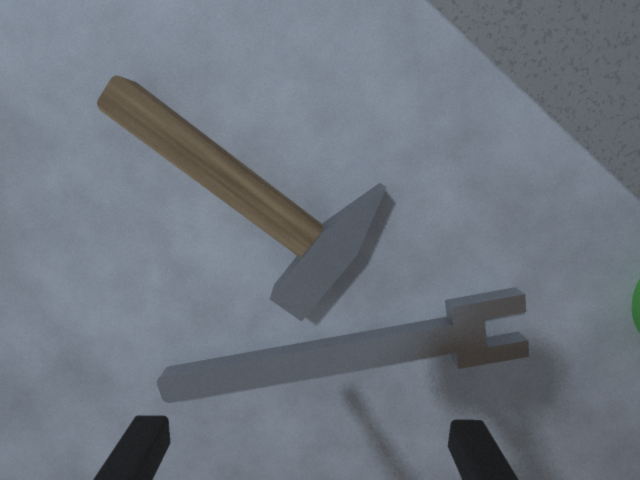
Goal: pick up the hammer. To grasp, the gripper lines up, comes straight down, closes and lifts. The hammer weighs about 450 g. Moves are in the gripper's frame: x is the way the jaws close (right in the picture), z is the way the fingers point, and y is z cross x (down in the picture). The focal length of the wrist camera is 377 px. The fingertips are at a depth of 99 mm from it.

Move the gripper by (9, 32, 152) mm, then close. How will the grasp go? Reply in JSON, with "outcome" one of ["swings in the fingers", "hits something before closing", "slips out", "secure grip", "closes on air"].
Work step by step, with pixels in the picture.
Open fingertips: (271, 305) and (379, 307)
Their height above the table: 14 mm
Way in: clear.
The fingers overlap it by 11 mm from their tips.
They meet a corner or a slope.
That's too steep for friction to hold.
Answer: {"outcome": "slips out"}

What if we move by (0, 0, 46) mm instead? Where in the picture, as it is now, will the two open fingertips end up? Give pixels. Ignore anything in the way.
(215, 341) and (407, 344)

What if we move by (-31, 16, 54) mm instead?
(146, 365) and (325, 368)

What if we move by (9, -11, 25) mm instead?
(227, 343) and (454, 347)

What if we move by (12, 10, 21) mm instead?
(233, 408) and (459, 411)

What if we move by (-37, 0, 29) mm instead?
(89, 365) and (308, 369)

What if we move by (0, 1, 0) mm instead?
(170, 433) and (448, 437)

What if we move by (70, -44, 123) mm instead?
(376, 200) and (507, 203)
